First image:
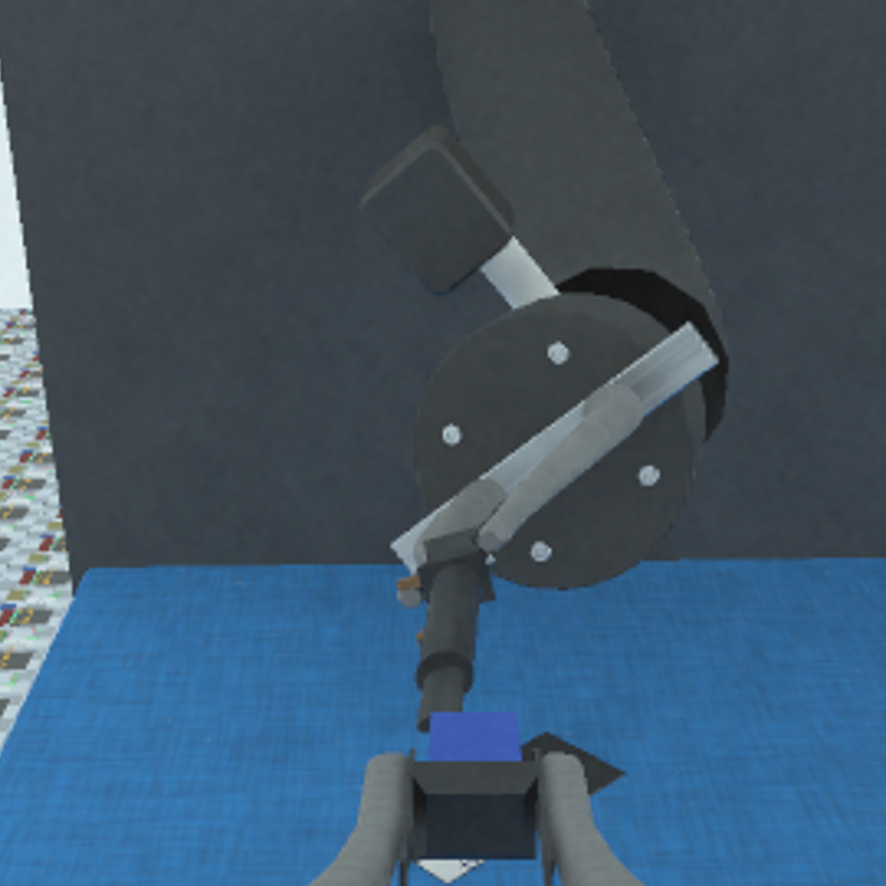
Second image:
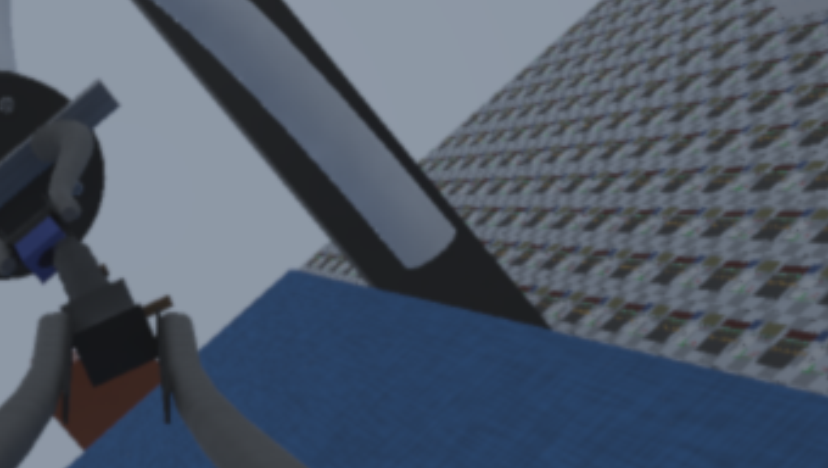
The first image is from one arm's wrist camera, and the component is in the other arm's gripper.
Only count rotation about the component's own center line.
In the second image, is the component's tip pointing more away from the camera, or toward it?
away
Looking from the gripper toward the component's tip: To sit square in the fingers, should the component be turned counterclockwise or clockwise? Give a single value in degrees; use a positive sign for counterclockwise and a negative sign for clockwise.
-23
